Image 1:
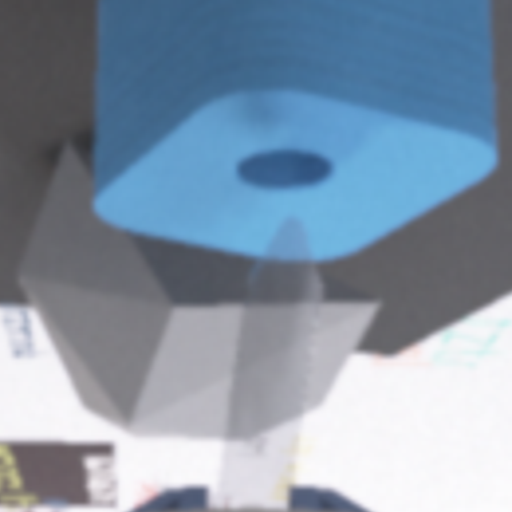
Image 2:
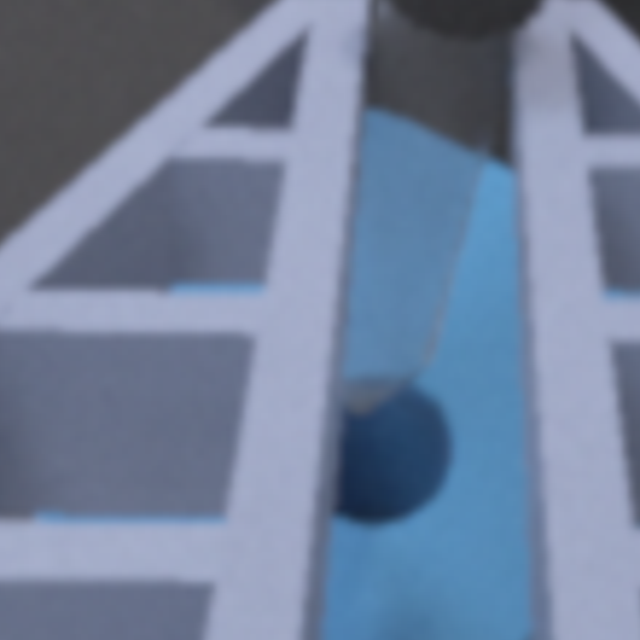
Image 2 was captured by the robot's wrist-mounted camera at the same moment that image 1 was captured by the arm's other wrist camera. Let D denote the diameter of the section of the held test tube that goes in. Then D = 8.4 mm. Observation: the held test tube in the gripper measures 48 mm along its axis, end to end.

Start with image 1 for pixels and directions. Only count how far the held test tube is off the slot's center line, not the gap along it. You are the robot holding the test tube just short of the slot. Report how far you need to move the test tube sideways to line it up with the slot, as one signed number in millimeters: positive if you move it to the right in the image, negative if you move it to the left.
-1 mm

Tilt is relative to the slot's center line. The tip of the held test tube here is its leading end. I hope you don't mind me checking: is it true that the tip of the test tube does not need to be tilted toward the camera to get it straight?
Yes

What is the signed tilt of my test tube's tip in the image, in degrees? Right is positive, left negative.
9°

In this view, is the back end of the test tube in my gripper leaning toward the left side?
Yes

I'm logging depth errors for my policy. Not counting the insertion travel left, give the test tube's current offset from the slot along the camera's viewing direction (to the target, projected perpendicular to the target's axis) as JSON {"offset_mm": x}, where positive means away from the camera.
{"offset_mm": 1}

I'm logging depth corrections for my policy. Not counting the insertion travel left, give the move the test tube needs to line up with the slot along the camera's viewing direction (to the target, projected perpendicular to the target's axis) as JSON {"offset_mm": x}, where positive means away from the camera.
{"offset_mm": -1}
